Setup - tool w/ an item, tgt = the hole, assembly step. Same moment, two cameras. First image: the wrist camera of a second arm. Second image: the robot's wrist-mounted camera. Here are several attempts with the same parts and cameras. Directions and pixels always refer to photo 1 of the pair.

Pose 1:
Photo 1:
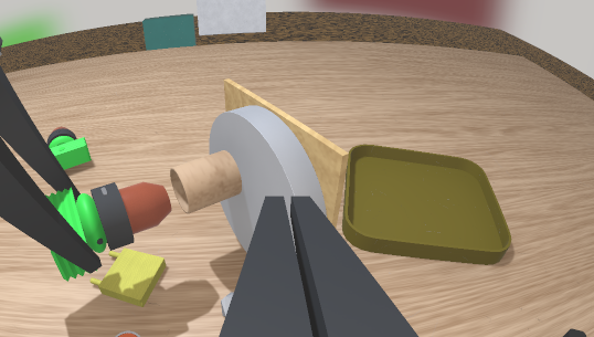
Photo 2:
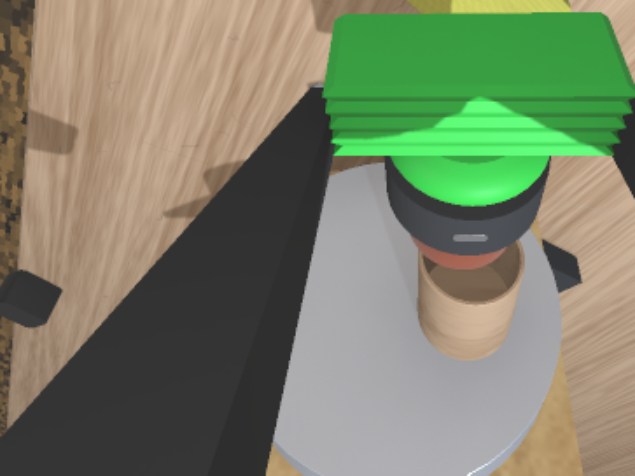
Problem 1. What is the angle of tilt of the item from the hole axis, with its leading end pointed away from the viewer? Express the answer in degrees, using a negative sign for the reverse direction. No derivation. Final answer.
2
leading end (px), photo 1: (166, 198)

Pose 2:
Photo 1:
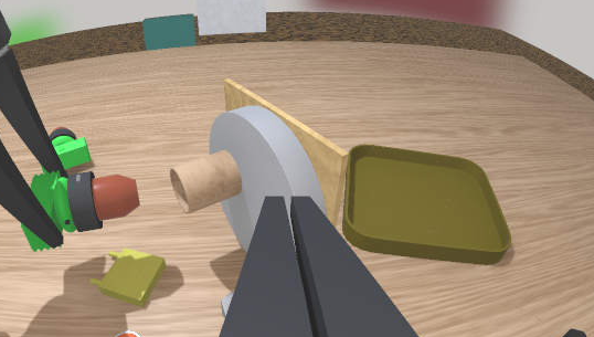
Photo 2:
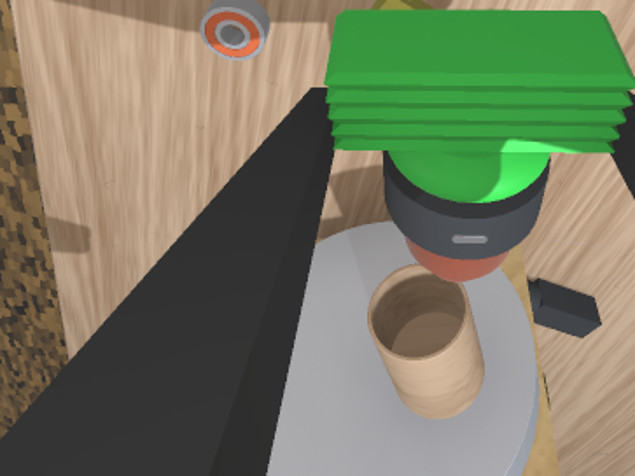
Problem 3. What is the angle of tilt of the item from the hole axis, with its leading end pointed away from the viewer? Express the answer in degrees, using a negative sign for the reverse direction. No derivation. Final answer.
-7
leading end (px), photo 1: (137, 192)

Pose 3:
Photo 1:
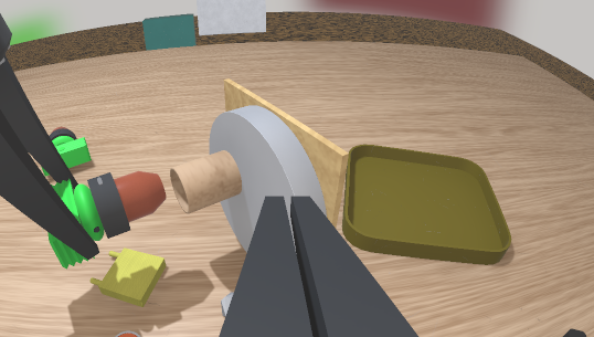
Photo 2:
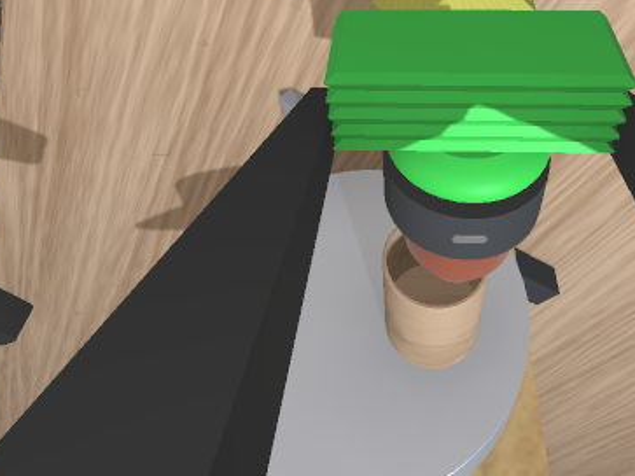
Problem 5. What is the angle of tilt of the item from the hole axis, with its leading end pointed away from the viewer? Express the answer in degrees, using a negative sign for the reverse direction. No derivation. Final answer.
0
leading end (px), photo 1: (161, 186)

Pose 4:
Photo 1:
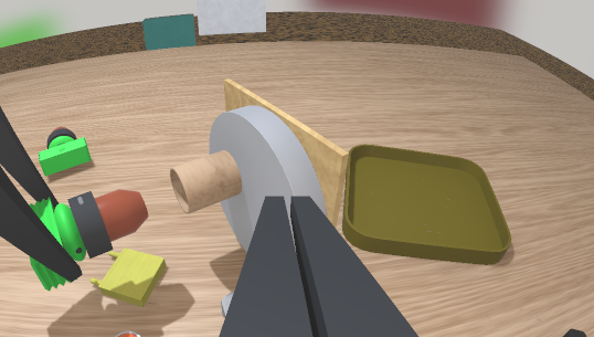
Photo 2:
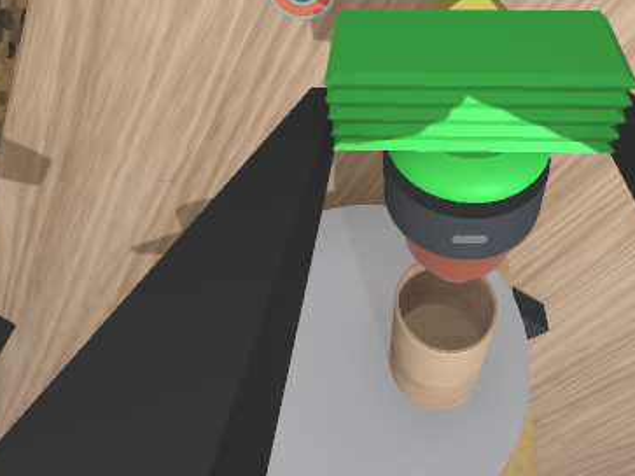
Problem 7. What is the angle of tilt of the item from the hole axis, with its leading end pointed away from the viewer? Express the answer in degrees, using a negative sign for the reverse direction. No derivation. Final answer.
4
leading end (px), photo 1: (142, 204)

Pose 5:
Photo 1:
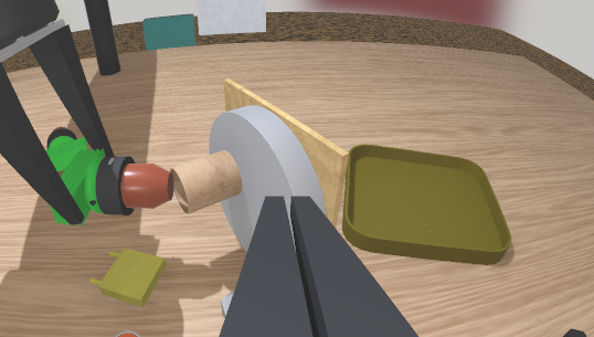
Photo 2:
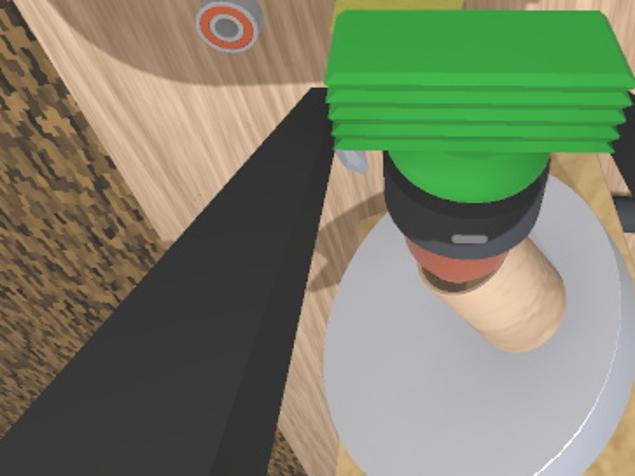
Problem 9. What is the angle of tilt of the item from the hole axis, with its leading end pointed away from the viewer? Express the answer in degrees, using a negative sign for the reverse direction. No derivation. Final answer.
-26
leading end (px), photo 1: (170, 186)

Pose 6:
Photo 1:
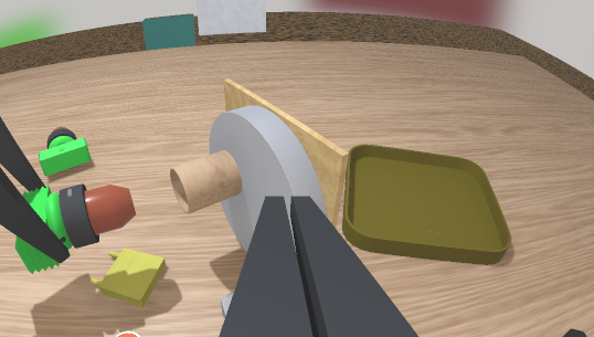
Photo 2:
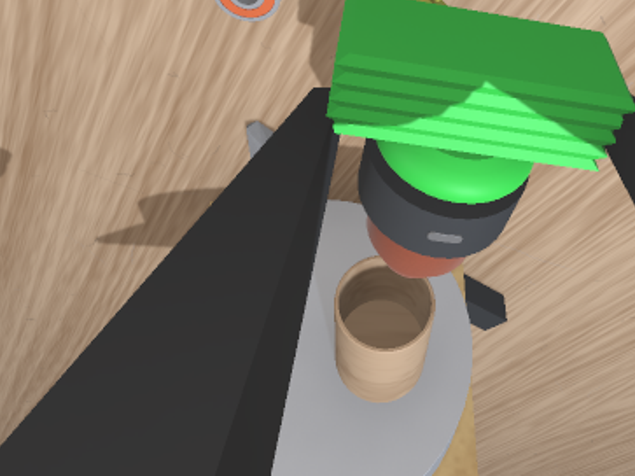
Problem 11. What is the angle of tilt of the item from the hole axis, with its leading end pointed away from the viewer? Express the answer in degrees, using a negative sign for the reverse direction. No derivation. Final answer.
-5
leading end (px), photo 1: (132, 201)
